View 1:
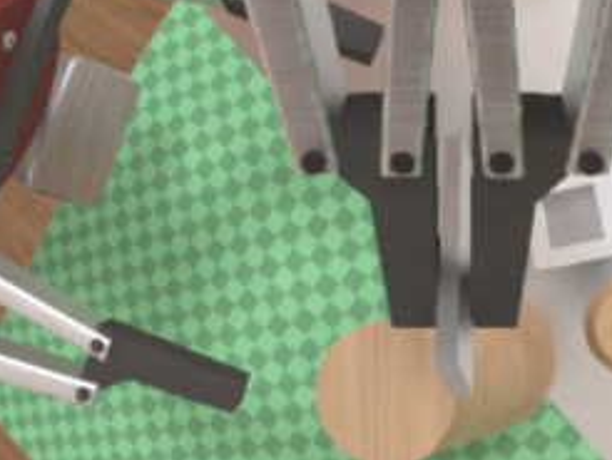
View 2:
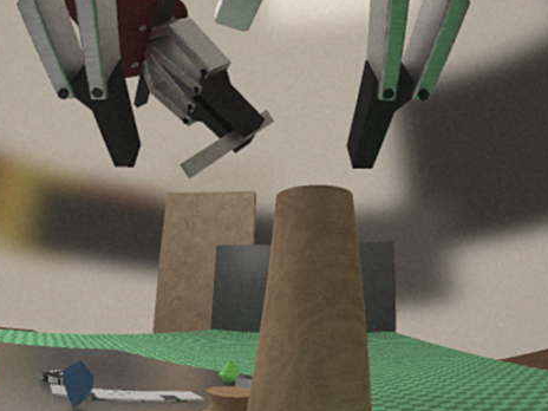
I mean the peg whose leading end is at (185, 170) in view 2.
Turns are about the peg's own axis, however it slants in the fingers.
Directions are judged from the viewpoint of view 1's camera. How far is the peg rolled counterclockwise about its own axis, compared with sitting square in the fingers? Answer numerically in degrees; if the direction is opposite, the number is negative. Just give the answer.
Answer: 18.2
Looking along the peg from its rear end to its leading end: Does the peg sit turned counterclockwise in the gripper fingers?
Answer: Yes
